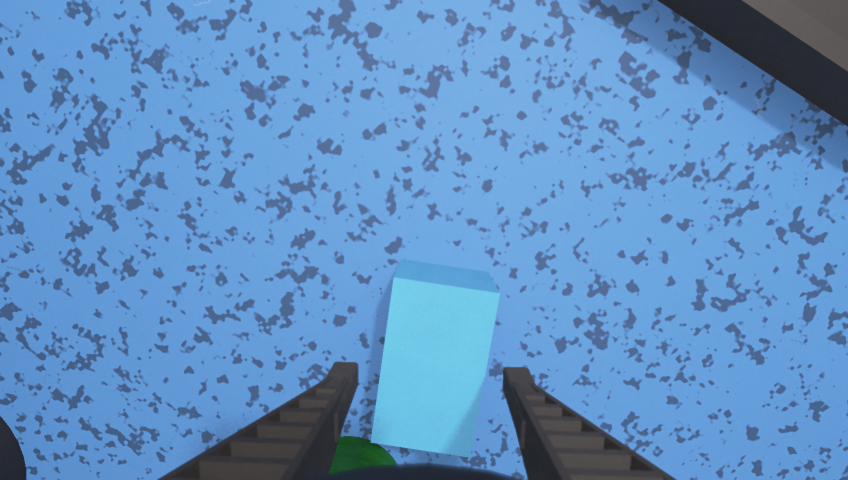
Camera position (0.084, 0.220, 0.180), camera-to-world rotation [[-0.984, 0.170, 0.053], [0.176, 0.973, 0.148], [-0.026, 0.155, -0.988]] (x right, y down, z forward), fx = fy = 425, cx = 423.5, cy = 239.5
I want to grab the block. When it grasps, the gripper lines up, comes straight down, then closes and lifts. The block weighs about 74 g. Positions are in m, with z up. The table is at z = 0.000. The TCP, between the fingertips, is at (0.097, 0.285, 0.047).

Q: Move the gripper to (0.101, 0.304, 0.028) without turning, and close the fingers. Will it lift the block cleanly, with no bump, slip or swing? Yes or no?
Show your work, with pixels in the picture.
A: Open fingertips: (366, 397) and (491, 401)
Their height above the table: 0.028 m
Way in: clear.
The fingers overlap it by 0.005 m from their tips.
Width at the pads: 0.038 m
Once gripped, the pads press on it about 5° from head-on.
Weight: about 74 g
Center of mass: (433, 351), 0.015 m horizontally from the middle of where it's gripped
The pads can hold that.
Answer: Yes

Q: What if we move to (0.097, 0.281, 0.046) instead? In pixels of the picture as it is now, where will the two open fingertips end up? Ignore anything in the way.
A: (356, 361) and (500, 366)

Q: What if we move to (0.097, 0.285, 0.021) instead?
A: (370, 343) and (492, 346)

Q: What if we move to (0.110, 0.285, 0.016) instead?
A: (341, 343) and (458, 347)

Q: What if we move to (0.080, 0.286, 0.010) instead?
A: (412, 329) and (528, 332)
